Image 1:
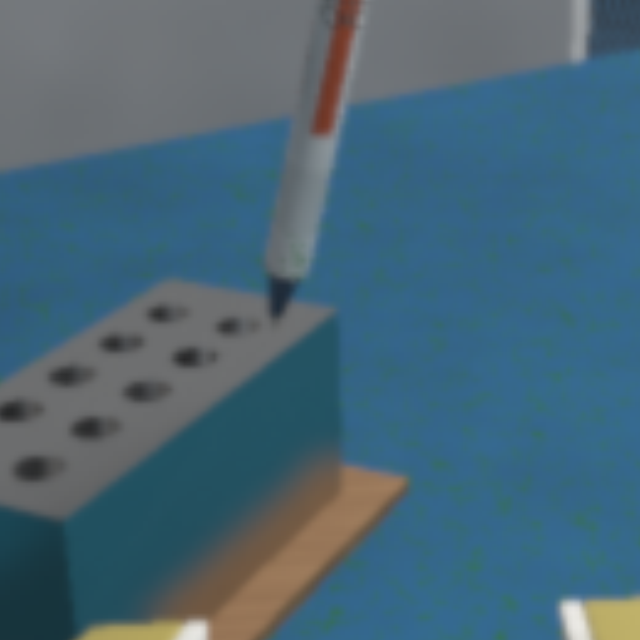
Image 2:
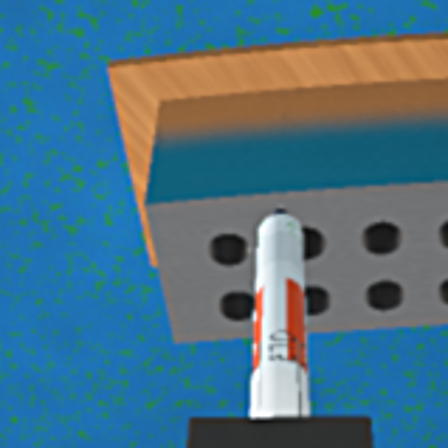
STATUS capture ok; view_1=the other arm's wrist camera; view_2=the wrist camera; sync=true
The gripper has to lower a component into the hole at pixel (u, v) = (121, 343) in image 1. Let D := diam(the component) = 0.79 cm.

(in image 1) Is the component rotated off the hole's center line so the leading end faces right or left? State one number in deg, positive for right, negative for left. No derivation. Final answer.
-12
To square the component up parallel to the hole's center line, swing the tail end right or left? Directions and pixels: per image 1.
left
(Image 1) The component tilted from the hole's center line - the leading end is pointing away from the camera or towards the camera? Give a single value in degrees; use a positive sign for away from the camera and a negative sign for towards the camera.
+10
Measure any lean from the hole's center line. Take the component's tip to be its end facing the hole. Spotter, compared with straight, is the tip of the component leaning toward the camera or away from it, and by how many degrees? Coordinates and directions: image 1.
Away from the camera, 10°
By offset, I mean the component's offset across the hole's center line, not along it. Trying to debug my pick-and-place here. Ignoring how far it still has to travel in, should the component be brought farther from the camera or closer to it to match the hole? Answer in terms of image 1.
Farther
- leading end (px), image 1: (272, 329)
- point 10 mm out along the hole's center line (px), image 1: (116, 292)
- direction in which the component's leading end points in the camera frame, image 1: [-0.24, 0.80, 0.55]
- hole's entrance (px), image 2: (311, 300)
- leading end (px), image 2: (280, 207)
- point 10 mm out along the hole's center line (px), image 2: (312, 332)
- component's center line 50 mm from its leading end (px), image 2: (280, 325)
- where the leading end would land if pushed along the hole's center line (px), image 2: (280, 188)
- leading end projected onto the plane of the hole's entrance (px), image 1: (274, 363)
